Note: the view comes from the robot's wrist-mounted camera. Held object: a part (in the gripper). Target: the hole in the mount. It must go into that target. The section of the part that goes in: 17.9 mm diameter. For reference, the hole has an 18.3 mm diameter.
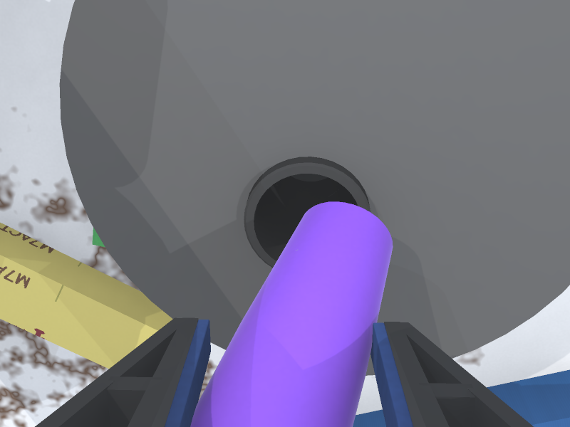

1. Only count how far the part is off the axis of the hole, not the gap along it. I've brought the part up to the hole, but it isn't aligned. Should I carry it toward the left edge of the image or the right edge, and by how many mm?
The left edge, 6 mm
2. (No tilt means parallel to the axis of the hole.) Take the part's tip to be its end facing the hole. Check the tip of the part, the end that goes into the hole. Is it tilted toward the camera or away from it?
Toward the camera
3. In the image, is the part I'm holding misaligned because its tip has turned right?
Yes
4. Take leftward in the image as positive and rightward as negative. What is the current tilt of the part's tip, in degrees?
-18.1°
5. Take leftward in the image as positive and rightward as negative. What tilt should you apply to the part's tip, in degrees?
18.1°
